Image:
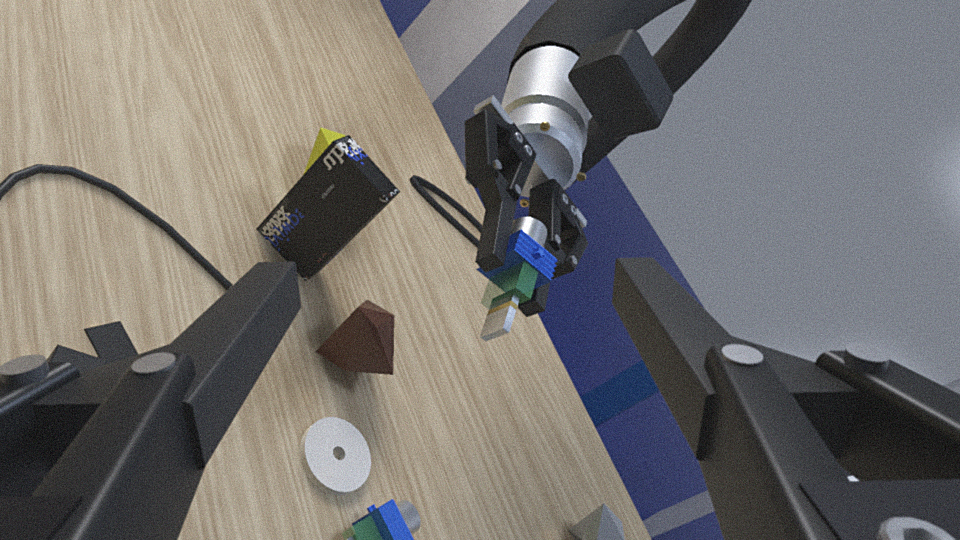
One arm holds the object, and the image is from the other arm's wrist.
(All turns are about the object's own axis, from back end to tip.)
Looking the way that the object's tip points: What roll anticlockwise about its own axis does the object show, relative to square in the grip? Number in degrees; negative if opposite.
-10.4
